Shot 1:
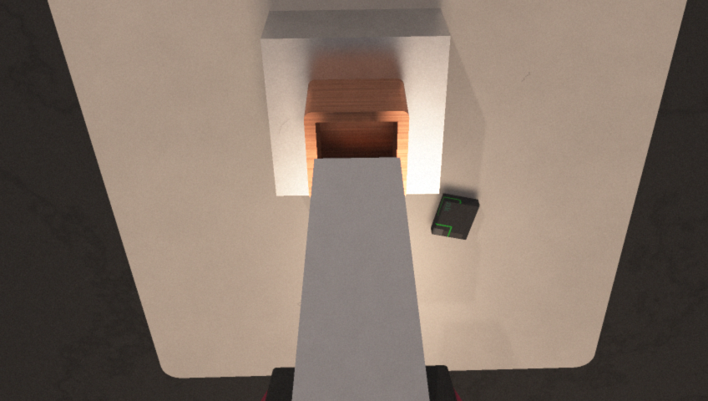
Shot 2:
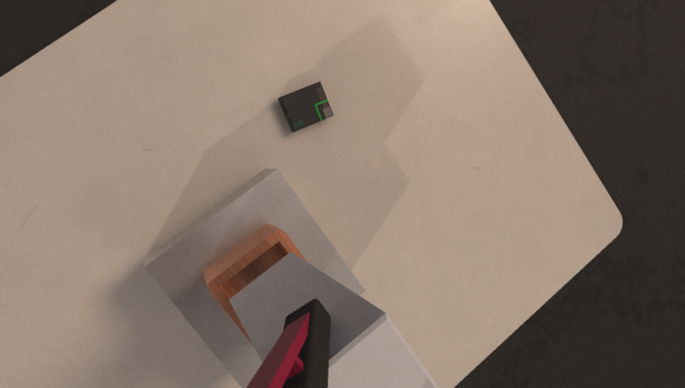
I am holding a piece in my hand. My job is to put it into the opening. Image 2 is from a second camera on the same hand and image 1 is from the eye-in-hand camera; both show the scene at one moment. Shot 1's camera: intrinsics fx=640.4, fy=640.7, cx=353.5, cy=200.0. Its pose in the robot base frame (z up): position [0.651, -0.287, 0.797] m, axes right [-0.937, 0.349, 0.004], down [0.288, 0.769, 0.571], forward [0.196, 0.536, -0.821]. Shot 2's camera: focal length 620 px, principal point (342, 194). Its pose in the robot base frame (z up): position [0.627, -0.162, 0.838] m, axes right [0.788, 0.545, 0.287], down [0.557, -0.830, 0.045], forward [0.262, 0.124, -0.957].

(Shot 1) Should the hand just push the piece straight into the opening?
Yes. It's lined up and straight, so guide it straight in.
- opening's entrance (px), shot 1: (357, 157)
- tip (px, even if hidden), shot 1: (357, 192)
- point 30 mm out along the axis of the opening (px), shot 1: (357, 207)
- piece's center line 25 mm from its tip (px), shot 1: (358, 240)
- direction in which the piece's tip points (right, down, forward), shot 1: [0.00, -0.57, 0.82]
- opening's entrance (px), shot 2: (271, 291)
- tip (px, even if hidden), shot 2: (282, 304)
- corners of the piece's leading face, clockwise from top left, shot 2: (232, 299), (289, 254), (329, 309), (274, 354)
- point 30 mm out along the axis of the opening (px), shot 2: (287, 309)
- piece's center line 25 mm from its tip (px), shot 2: (297, 321)
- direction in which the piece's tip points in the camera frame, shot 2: [-0.29, -0.04, 0.96]
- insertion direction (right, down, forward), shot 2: [-0.29, -0.05, 0.96]
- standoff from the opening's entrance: 21.8 mm
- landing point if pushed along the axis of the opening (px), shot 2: (271, 292)
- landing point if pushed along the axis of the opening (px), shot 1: (357, 157)
